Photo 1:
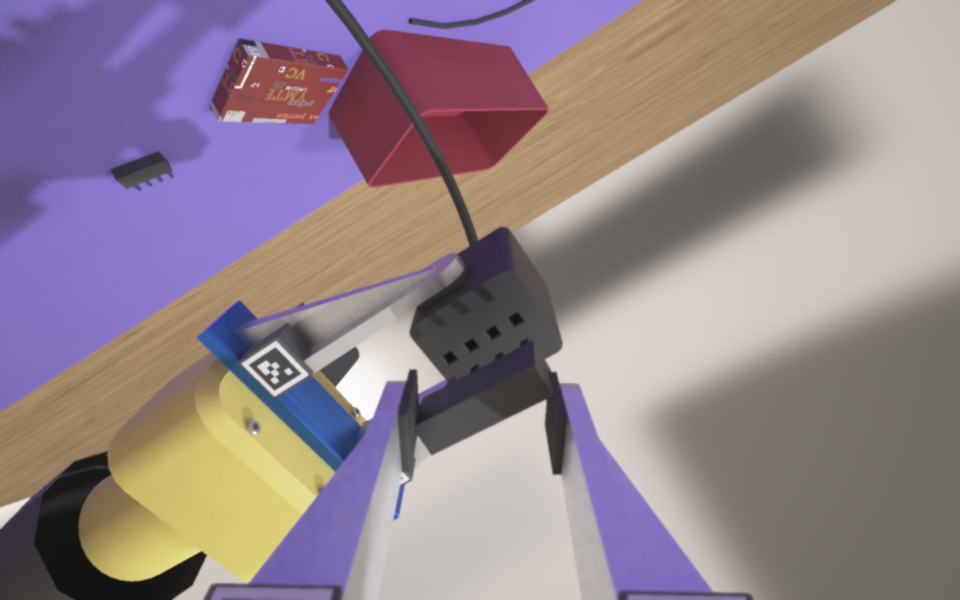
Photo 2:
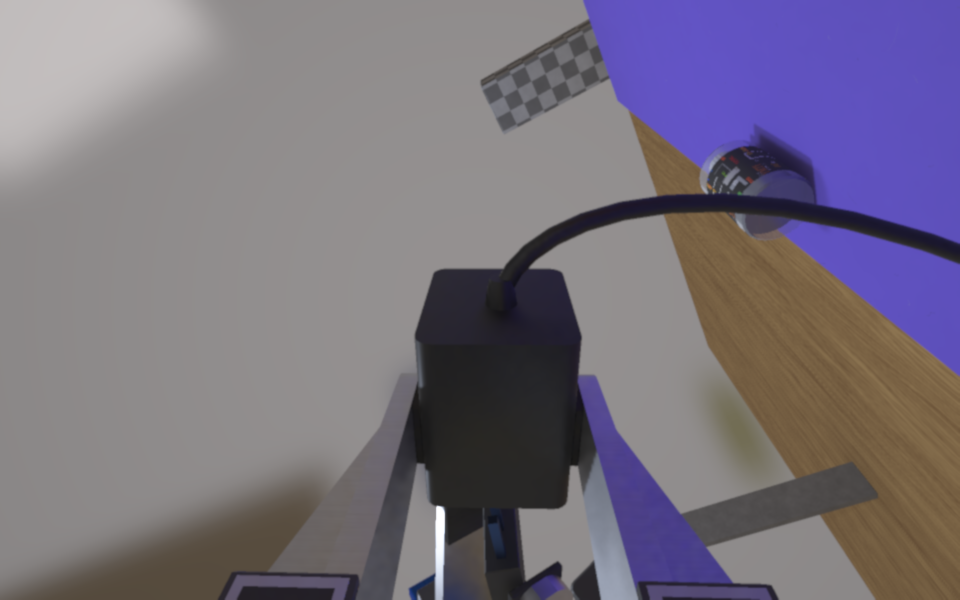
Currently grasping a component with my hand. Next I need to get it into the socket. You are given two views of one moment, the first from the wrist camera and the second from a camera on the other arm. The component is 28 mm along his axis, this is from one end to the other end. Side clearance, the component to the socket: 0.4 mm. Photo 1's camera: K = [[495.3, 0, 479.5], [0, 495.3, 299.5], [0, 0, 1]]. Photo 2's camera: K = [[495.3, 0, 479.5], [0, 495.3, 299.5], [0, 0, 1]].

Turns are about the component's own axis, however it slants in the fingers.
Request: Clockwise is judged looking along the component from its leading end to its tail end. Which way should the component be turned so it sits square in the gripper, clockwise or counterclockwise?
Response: Counterclockwise
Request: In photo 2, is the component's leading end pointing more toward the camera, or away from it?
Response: Toward
